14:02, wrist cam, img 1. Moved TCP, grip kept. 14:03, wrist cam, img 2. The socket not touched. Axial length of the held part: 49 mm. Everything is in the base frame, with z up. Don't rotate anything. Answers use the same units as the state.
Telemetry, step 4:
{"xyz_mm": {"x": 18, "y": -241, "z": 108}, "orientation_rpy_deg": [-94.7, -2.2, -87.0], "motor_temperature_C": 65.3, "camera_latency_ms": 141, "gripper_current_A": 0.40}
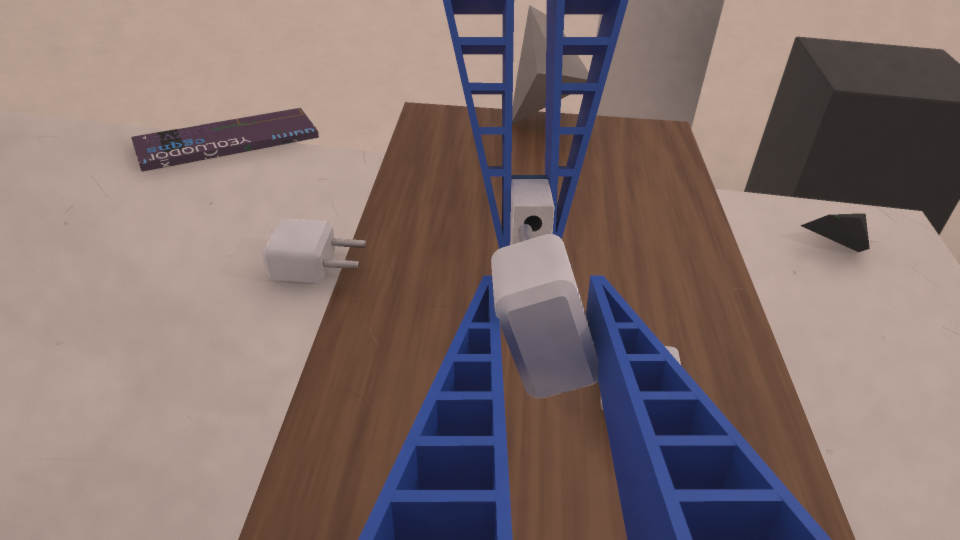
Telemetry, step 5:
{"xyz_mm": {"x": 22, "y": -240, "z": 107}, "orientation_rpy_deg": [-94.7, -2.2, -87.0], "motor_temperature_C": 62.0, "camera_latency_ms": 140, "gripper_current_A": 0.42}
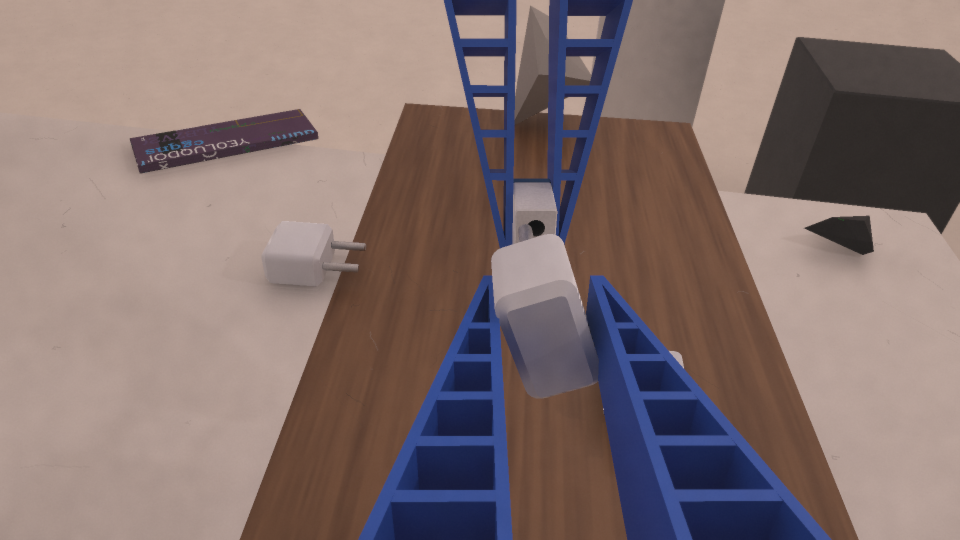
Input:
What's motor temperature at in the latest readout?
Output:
62.0 C
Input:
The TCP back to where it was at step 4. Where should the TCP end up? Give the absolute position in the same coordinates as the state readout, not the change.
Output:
{"x": 18, "y": -241, "z": 108}
